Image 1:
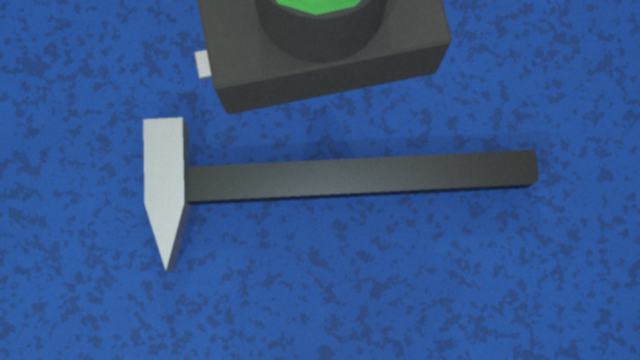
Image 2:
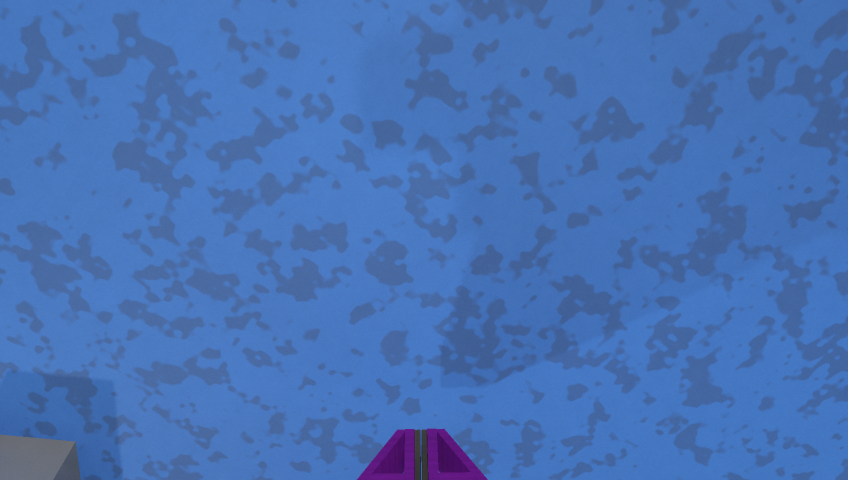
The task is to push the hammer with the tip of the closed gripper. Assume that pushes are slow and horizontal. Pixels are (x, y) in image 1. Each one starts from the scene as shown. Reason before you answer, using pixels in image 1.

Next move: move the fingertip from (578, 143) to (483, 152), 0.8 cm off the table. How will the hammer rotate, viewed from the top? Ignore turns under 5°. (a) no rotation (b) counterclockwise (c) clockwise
Center of mass: (193, 180)
Looking along the push, its line passes 0.1 cm right of the center of mass.
That leaves almost no lever to turn it.
Answer: a

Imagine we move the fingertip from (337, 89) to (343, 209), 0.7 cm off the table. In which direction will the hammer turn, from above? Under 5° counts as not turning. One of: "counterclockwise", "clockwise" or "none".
Center of mass: (193, 180)
Looking along the push, its line passes 8.4 cm left of the center of mass.
Pushing on the left turns it clockwise.
Answer: clockwise

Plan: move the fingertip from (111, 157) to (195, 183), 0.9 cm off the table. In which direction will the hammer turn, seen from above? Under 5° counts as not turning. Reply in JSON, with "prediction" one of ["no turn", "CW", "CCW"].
Center of mass: (193, 180)
Looking along the push, its line passes 0.1 cm right of the center of mass.
That leaves almost no lever to turn it.
Answer: {"prediction": "no turn"}
